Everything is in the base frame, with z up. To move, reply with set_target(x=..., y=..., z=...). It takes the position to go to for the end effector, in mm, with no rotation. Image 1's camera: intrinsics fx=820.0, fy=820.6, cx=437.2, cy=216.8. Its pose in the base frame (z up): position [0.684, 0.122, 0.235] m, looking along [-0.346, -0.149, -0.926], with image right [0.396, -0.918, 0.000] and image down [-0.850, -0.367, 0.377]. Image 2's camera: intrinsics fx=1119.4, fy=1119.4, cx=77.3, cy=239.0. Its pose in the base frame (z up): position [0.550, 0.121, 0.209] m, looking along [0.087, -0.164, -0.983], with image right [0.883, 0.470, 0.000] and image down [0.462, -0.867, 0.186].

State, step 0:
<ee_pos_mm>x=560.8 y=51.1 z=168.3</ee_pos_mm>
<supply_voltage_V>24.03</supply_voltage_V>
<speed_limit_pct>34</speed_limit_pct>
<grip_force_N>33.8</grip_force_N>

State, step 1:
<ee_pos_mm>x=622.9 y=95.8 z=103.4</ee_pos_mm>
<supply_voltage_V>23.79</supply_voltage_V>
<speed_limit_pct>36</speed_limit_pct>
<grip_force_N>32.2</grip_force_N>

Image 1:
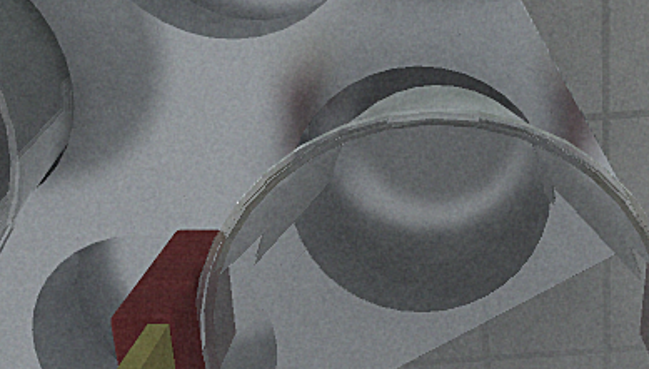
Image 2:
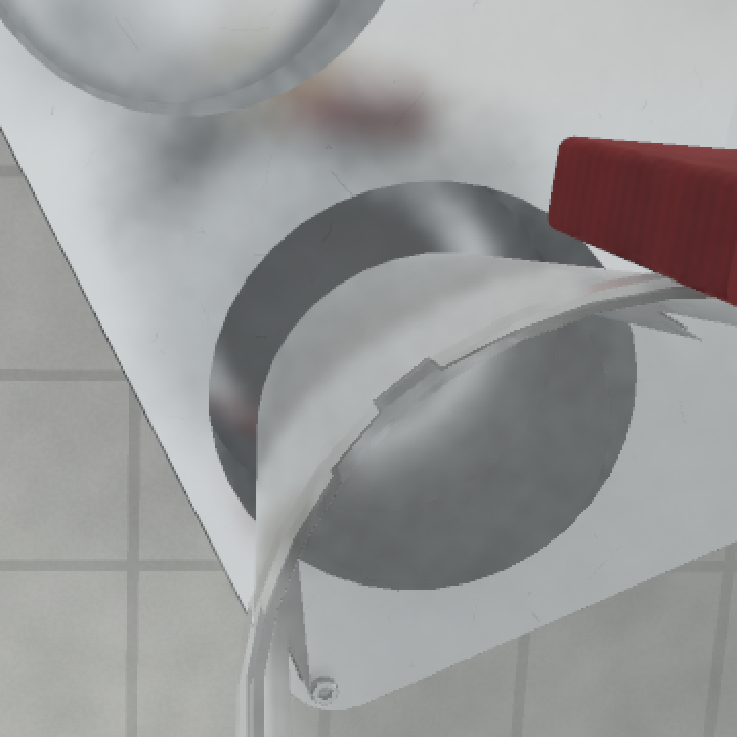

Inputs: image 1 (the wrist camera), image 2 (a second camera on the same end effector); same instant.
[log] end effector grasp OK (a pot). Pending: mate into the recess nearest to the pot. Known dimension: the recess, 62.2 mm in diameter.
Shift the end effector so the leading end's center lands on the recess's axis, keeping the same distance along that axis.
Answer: set_target(x=619.7, y=98.9, z=103.4)
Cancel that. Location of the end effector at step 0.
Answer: x=560.8 y=51.1 z=168.3
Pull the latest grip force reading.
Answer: 32.2 N
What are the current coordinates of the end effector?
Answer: x=622.9 y=95.8 z=103.4
